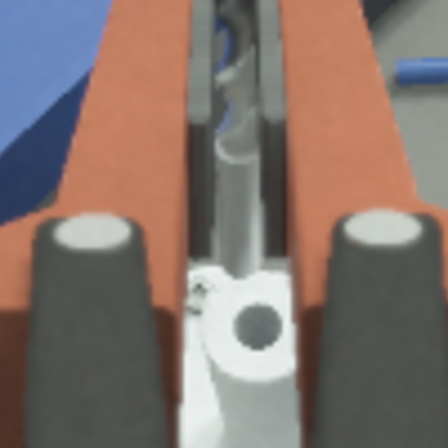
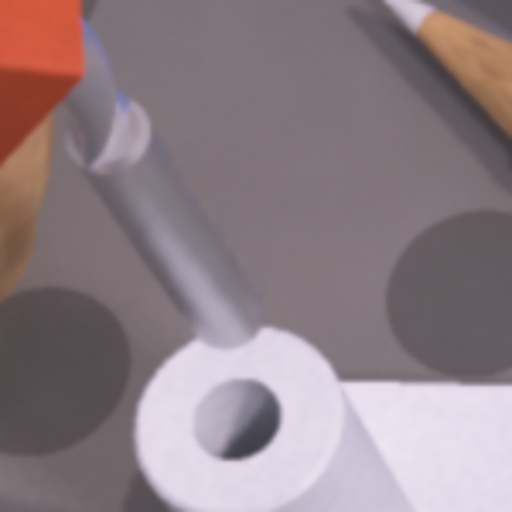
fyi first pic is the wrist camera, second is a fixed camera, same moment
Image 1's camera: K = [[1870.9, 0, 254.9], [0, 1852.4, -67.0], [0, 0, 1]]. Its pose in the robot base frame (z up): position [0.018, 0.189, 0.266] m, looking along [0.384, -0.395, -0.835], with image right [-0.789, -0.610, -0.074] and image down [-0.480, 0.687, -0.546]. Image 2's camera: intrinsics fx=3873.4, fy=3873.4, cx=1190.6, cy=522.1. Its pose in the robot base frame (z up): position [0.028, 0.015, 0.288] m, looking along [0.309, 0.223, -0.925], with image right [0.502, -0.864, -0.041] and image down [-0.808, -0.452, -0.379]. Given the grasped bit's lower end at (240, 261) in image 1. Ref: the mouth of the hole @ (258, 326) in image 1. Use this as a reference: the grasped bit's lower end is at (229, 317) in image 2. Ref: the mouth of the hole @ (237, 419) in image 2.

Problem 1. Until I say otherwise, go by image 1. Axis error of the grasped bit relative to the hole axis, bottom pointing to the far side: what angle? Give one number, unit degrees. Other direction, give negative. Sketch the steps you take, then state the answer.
If it were straight, the grasped bit would be seen about 24° from end-on
It's seen about 25° from end-on
Its tail end leans 25 - 24 = 1° to the far side, so its bottom points to the near side
Answer: -1

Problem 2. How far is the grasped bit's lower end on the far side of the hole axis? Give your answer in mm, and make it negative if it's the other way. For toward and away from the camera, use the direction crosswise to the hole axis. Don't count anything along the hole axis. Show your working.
Image 1: bottom at (240, 261), hole at (258, 326)
Image 2: bottom at (229, 317), hole at (237, 419)
Let g be the gap along the axis, d the offset away from image 1's camera, and s the offset to the right in image 1
s ≈ -0.5 mm
In image 1 it looks 7.7 mm out along the axis: 0.37 g + 0.93 d = 7.7
In image 2 it looks 5.8 mm out along the axis: 0.48 g - 0.25 d - 0.84 s = 5.8
Solving: g = 12.9 mm, d = 3.2 mm
Answer: 3.2

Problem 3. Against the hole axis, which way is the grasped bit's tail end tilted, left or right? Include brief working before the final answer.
Bottom at (240, 261)
50 mm back along its center line: (237, 40)
If it were straight, that would be at (197, 52)
The difference has a component of 42.5 px right
At about 10.59 px/mm, that's 42.5 / 10.59 = 4.0 mm
Its tail end leans asin(4.0 / 50) = 5° that way, so its bottom points left
Answer: Right

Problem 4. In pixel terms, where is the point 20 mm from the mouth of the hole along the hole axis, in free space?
(244, 261)

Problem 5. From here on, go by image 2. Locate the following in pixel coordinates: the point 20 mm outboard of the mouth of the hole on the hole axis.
(151, 291)

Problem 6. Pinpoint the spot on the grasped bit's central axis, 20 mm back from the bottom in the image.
(149, 196)

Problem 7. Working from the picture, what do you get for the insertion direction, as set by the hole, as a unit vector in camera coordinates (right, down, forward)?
[0.04, 0.38, 0.92]

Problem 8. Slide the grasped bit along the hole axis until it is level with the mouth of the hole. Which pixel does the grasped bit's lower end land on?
(281, 398)

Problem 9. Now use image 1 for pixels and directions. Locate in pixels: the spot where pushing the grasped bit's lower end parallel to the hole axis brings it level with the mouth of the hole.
(248, 303)

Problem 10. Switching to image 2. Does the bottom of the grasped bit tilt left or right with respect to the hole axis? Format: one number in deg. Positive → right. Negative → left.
-2

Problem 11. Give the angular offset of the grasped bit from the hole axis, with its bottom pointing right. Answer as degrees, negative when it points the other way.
-2
